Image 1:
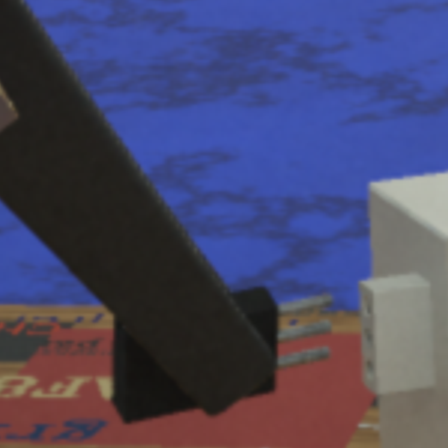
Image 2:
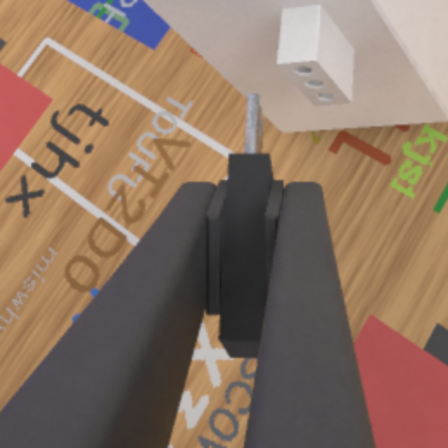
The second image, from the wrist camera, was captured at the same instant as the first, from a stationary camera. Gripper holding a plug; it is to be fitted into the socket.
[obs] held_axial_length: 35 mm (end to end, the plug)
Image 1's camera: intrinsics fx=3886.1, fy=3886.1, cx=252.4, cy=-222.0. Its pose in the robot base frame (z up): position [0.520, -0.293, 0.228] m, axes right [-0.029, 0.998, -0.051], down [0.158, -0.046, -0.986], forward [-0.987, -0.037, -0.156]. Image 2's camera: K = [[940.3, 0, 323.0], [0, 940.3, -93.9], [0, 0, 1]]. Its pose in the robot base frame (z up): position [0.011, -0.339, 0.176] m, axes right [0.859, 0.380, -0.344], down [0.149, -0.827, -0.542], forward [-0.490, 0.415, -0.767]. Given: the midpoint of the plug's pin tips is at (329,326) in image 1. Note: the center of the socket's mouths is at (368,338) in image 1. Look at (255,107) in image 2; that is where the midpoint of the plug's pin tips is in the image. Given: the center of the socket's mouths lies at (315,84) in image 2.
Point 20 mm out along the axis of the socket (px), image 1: (245,356)
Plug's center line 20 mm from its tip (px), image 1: (210,351)
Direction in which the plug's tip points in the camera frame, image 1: [0.93, -0.15, 0.34]
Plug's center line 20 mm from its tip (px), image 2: (250,237)
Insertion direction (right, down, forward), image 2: [0.07, -0.83, 0.56]
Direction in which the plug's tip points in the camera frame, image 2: [0.00, -0.84, 0.54]
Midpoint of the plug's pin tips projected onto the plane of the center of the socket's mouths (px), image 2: (257,90)
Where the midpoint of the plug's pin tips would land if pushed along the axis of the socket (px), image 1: (346,323)
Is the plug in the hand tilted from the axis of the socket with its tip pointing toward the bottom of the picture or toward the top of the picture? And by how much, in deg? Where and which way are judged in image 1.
Up, 3°
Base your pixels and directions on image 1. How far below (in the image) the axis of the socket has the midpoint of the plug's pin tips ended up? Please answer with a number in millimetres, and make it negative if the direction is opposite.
-3
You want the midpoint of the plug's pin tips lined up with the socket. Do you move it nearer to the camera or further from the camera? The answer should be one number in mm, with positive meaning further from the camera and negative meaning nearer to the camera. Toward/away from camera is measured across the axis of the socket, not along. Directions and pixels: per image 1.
-10
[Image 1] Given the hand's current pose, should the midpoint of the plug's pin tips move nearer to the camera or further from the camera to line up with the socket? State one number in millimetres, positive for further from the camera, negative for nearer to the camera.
-10
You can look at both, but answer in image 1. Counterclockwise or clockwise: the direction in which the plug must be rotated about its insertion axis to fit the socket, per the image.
counterclockwise
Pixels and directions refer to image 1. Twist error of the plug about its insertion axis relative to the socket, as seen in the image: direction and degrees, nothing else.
clockwise 20°
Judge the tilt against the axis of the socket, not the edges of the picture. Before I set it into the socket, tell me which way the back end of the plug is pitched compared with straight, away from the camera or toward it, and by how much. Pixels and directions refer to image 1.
Toward the camera by 2°
